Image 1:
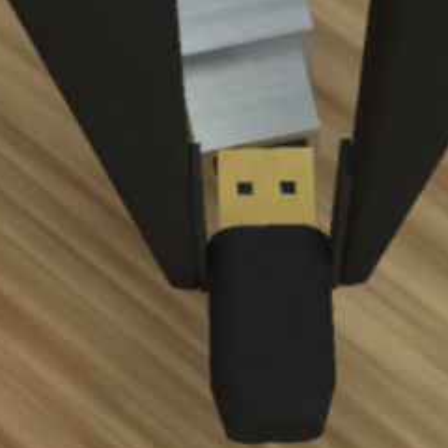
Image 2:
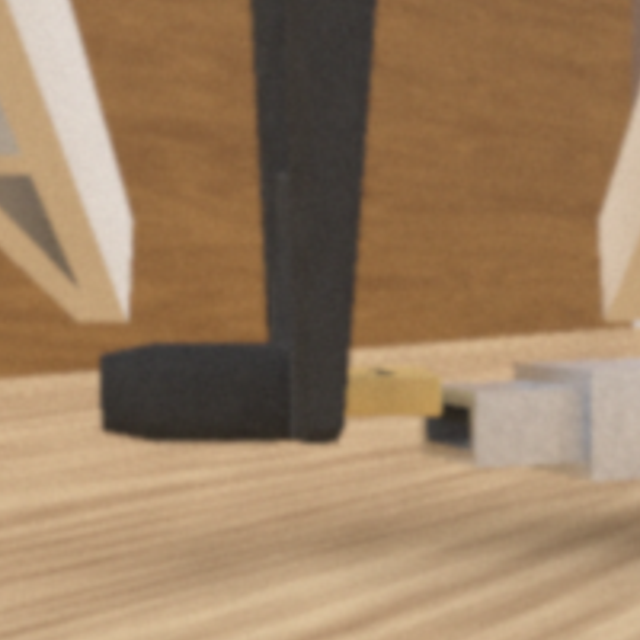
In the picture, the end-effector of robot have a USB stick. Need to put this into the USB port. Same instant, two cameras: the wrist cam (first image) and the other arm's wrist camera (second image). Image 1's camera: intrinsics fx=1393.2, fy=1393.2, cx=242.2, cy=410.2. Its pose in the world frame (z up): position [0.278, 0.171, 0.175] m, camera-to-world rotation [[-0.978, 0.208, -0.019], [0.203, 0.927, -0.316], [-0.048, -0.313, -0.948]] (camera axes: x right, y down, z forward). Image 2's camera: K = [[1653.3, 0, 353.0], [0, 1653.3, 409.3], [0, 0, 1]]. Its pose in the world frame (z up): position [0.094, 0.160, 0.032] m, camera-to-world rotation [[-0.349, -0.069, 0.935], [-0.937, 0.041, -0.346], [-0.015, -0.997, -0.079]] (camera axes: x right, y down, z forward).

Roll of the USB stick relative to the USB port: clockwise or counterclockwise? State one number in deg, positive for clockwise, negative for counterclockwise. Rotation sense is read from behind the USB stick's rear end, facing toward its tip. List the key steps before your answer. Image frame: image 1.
Across its tip, its midline runs from x=217, y=157 to x=312, y=155
Matched to the USB port, that would run from x=217, y=158 to x=313, y=154
So it's rolled about 2° clockwise
So: 2

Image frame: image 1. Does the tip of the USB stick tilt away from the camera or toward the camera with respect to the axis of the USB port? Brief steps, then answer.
If it were straight, the USB stick would be seen about 62° from end-on
It's seen about 60° from end-on
Its rear end leans 62 - 60 = 2° toward the camera, so its tip points away from the camera
So: Away

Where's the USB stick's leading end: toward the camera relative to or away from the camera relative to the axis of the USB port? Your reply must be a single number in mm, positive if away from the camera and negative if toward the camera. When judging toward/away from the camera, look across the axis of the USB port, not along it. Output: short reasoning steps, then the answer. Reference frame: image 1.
Image 1: tip at x=265, y=156, USB port at x=260, y=156
Image 2: tip at x=429, y=390, USB port at x=447, y=424
Let g be the gap along the axis, d the offset away from image 1's camera, and s the offset to the right in image 1
s ≈ 0.6 mm
In image 1 it looks 0.2 mm out along the axis: 0.88 g + 0.48 d = 0.2
In image 2 it looks -4.0 mm across the axis (down is positive): 1.0 d + 0.02 s = -4.0
Solving: g = 2.4 mm, d = -4.0 mm
So: -4.0

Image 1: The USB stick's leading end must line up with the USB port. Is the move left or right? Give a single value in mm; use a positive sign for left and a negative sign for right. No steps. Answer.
0.6
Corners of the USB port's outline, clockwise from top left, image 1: x=211, y=156, x=307, y=136, x=307, y=155, x=214, y=175
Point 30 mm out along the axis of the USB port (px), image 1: x=311, y=370
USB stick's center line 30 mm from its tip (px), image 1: x=272, y=379
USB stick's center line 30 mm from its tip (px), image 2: x=162, y=392
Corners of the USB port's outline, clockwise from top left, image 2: x=426, y=399, x=470, y=406, x=470, y=451, x=426, y=441
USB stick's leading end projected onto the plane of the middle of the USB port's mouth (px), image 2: x=448, y=389
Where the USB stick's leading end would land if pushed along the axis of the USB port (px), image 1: x=261, y=140
